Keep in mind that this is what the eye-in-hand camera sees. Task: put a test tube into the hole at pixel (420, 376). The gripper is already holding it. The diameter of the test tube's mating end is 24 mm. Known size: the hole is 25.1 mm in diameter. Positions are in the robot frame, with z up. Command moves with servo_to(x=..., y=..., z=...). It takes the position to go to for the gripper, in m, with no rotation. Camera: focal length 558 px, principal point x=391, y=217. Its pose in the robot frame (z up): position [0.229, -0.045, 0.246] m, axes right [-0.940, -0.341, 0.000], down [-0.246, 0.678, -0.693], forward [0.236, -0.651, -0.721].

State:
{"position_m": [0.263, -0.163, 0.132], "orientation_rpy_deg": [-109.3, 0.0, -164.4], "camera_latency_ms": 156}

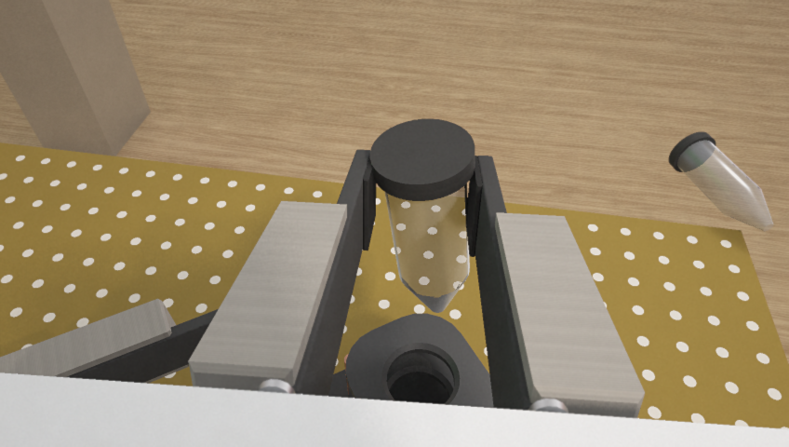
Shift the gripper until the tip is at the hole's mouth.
servo_to(x=0.263, y=-0.145, z=0.112)
